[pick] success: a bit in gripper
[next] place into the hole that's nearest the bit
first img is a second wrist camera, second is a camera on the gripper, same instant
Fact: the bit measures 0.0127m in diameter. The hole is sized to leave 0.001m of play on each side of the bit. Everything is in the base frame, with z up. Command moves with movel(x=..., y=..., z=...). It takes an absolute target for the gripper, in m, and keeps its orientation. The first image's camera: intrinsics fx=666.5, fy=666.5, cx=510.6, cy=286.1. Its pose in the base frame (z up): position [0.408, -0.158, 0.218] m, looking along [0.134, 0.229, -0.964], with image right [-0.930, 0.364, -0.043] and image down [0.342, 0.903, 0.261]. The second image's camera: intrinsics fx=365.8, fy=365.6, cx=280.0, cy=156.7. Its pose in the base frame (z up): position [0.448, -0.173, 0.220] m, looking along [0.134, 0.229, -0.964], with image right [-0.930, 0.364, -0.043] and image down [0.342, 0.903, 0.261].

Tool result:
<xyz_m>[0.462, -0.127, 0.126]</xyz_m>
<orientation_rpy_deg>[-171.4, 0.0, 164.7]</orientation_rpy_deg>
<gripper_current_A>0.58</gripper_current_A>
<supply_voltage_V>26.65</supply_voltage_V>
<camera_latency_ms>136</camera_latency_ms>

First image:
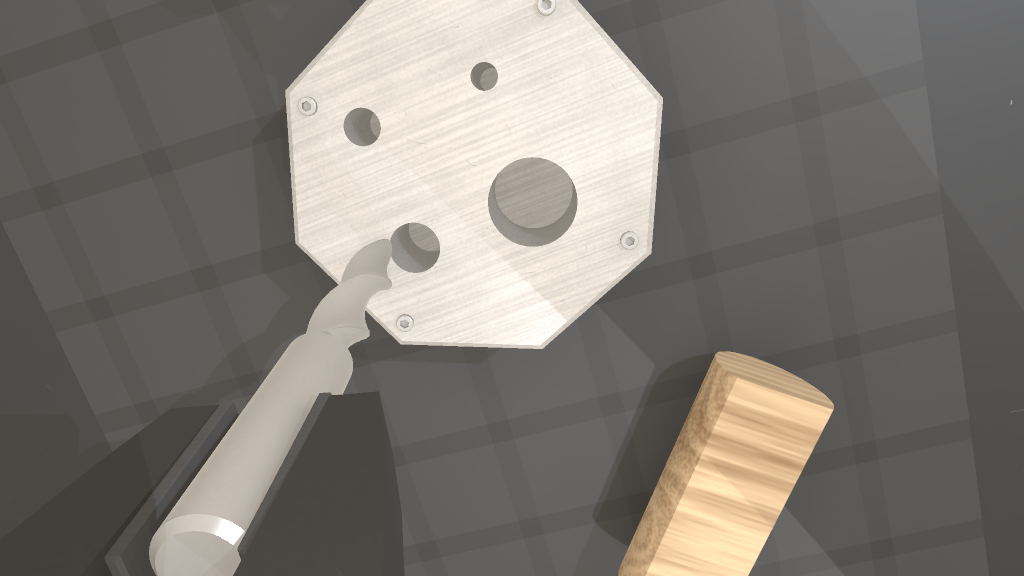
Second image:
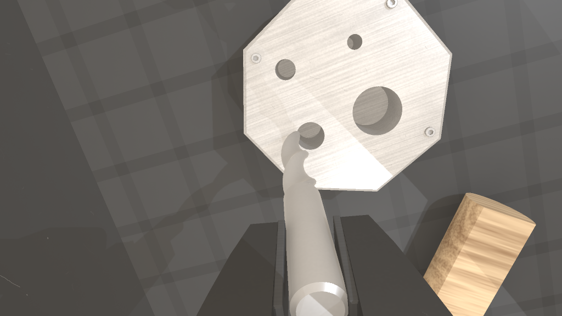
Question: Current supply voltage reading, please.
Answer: 26.65 V
